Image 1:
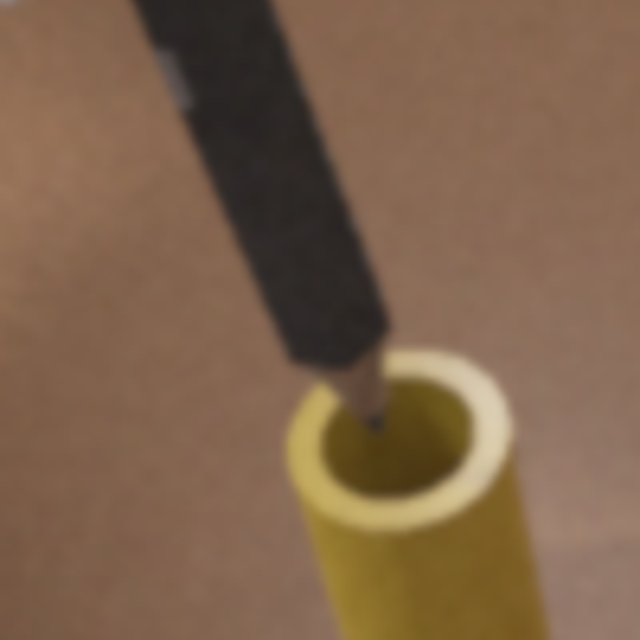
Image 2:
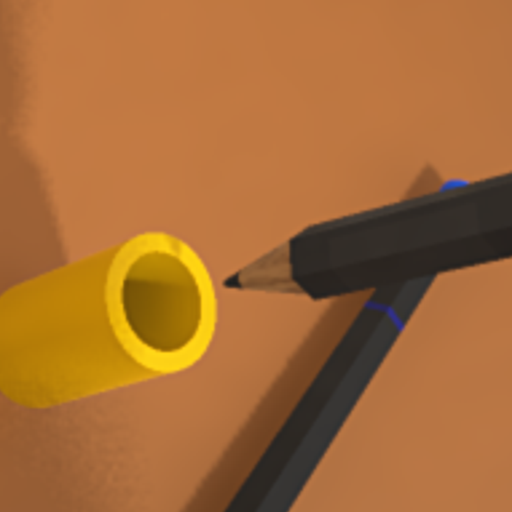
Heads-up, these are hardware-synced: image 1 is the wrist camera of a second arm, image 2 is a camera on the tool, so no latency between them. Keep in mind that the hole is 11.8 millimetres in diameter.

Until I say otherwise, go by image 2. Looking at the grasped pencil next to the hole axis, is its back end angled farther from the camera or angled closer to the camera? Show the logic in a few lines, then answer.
If it were straight, the grasped pencil would be seen about 42° from end-on
It's seen about 48° from end-on
Its back end leans 48 - 42 = 6° farther from the camera, so its leading end points closer to the camera
=> farther
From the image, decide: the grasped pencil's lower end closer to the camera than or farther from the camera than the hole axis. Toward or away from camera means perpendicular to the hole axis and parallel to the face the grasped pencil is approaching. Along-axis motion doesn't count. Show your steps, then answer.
Image 2: leading end at (225, 283), hole at (162, 300)
Image 1: leading end at (378, 428), hole at (397, 437)
Let g be the gap along the axis, d the offset away from image 2's camera, and s the offset downward in image 2
s ≈ 0.5 mm
In image 2 it looks 7.5 mm out along the axis: 0.63 g + 0.77 d = 7.5
In image 1 it looks 0.9 mm out along the axis: 0.63 g - 0.77 d + 0.13 s = 0.9
Solving: g = 6.6 mm, d = 4.3 mm
=> farther
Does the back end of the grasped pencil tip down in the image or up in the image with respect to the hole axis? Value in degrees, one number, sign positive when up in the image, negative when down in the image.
-4
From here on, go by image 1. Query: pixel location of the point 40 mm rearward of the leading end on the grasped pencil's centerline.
(232, 70)
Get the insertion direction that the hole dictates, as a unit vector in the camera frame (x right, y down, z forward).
[0.02, 0.52, 0.86]
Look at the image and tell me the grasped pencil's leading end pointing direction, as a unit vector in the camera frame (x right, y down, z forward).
[0.08, 0.43, 0.90]
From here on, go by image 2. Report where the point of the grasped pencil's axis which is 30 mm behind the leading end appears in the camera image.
(434, 233)
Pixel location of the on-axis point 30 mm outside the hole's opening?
(340, 240)
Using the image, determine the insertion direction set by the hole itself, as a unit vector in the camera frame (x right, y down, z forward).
[-0.67, 0.39, 0.63]
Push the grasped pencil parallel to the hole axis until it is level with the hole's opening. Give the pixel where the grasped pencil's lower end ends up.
(190, 295)
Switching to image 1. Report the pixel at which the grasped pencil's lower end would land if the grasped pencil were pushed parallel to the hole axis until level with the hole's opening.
(393, 485)
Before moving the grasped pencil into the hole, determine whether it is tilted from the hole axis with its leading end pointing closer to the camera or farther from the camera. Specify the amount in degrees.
farther, 5°
